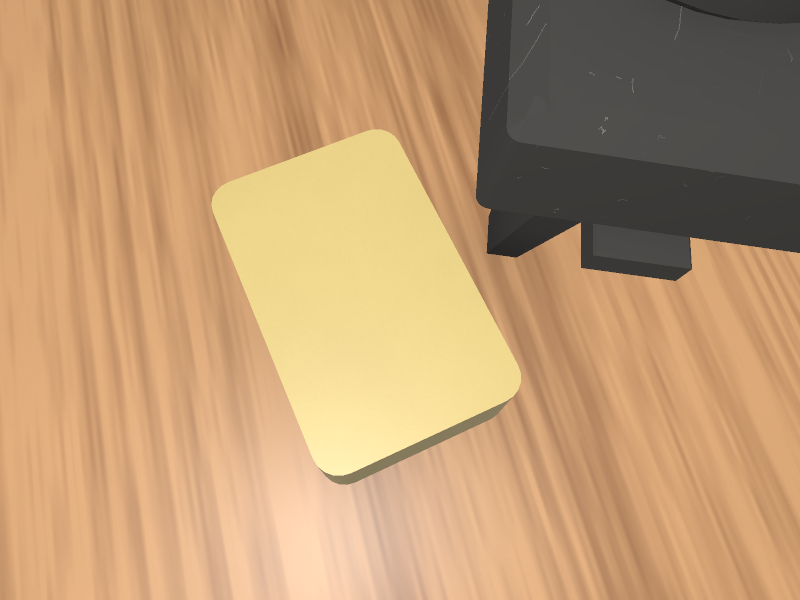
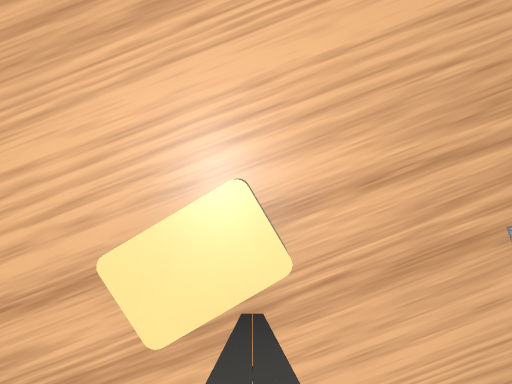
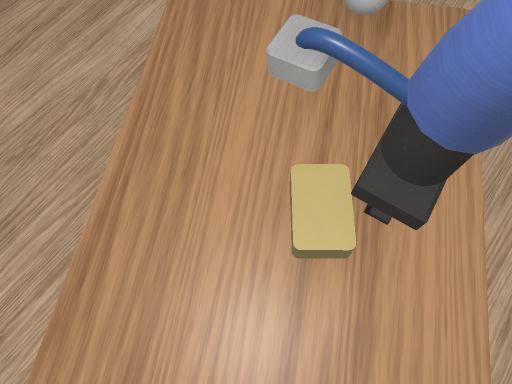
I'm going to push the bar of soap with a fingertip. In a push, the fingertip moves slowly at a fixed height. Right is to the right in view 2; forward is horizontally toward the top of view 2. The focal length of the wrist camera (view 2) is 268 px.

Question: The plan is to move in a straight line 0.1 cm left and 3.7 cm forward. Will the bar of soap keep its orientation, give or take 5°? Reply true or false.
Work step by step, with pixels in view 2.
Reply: The push goes from (252, 319) to (249, 258).
In view 2, it goes mostly up.
The center of mass is at (199, 258). Projected to the push's height, it's at (202, 253).
The push's line passes right of the center of mass.
Pushing up, right of the center of mass, turns it counterclockwise.
Answer: false

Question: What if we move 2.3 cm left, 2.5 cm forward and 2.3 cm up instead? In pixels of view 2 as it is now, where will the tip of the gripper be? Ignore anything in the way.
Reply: (207, 296)

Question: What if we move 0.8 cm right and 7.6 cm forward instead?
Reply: (266, 191)

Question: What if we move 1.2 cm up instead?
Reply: (252, 331)

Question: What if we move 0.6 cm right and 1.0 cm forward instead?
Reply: (262, 302)
